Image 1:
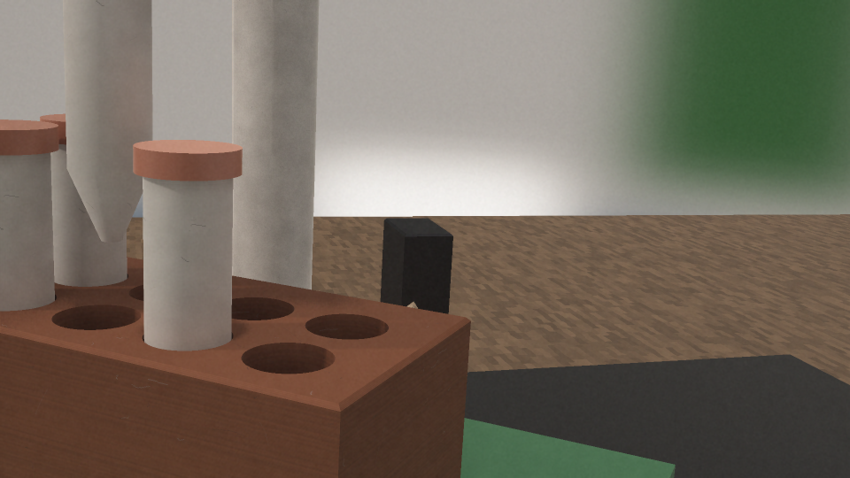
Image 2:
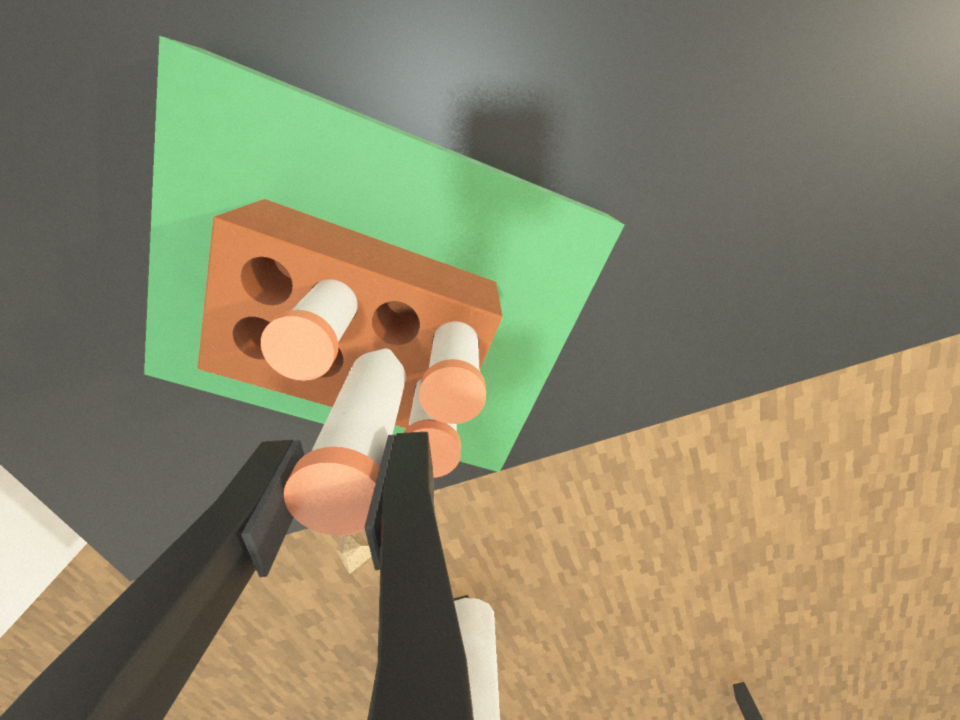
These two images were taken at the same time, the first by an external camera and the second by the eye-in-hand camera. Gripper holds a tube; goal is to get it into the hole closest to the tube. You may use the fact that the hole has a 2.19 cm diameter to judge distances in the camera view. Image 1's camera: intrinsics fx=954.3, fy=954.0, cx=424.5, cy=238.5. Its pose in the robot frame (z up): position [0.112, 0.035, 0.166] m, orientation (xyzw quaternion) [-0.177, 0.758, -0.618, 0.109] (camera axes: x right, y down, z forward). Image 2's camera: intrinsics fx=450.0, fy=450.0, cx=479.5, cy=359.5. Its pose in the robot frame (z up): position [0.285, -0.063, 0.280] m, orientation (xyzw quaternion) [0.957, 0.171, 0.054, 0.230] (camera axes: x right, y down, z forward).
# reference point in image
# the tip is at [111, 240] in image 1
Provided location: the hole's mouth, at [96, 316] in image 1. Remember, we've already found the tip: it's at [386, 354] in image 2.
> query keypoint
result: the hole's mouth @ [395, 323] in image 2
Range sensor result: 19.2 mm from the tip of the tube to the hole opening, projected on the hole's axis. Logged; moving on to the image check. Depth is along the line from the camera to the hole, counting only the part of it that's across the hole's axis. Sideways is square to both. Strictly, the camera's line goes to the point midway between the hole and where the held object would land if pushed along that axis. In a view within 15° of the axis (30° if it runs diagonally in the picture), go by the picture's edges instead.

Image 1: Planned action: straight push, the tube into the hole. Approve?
No. Move the tube 4.0 mm left and 4.9 mm to the near side. Then slide it straight in.
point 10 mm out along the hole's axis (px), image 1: [96, 279]
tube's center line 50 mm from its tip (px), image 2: [361, 422]
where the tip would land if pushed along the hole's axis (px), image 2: [392, 335]
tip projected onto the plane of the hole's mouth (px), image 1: [112, 310]

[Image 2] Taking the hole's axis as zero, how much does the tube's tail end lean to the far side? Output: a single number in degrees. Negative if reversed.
0
